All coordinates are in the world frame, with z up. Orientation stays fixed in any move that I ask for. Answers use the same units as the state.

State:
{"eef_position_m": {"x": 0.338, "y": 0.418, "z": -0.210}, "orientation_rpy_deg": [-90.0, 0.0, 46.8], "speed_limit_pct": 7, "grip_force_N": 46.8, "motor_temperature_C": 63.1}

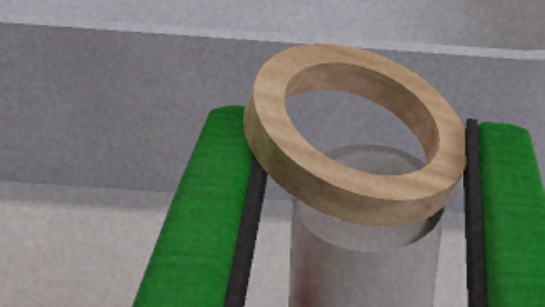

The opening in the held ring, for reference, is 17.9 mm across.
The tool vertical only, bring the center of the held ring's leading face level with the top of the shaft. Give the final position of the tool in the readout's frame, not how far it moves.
{"x": 0.338, "y": 0.418, "z": -0.217}

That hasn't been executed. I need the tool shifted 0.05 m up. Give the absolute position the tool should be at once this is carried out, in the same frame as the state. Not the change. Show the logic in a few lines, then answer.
Now at {"x": 0.338, "y": 0.418, "z": -0.210}
Move by {"x": 0.000, "y": 0.000, "z": 0.050}
x: 0.338 + 0.000 = 0.338
y: 0.418 + 0.000 = 0.418
z: -0.210 + 0.050 = -0.160
=> {"x": 0.338, "y": 0.418, "z": -0.160}
